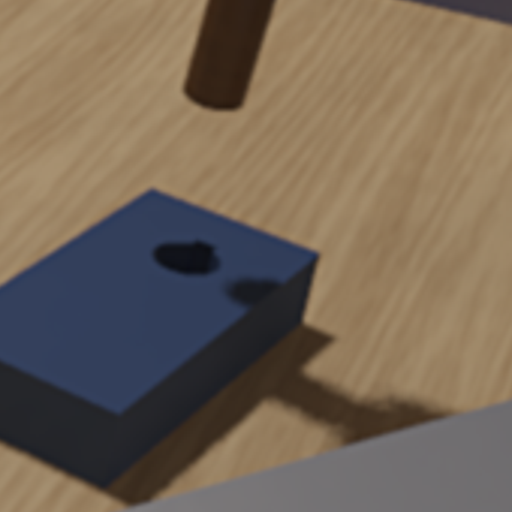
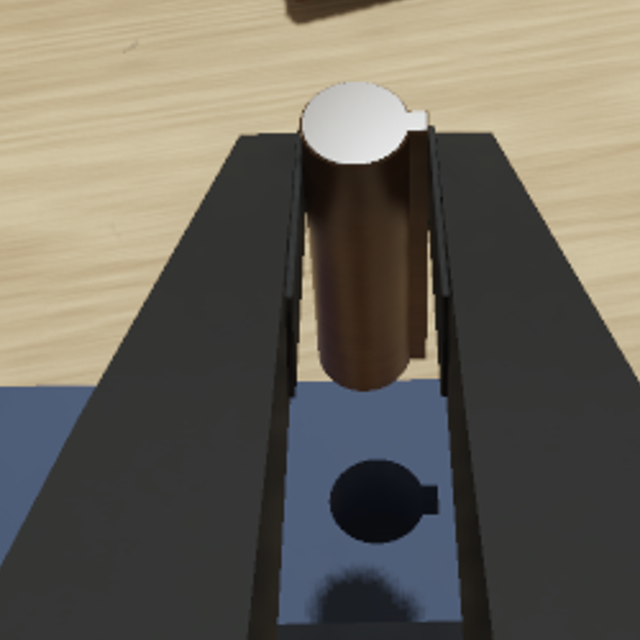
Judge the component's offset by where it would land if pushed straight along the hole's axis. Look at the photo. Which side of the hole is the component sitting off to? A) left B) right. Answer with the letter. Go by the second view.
A

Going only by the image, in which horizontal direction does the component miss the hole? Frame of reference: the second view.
Leftward

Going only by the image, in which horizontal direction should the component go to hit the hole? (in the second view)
Rightward

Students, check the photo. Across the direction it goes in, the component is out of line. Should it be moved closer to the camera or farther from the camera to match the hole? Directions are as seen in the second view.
Closer

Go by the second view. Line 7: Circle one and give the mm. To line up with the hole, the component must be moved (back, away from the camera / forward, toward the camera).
Forward, toward the camera, 0.7 mm

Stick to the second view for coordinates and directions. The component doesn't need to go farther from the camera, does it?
No, it doesn't.

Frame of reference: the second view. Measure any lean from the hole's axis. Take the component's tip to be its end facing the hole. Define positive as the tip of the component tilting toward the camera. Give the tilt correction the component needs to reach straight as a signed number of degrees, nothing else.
5

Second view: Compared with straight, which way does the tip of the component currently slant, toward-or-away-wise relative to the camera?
Away from the camera
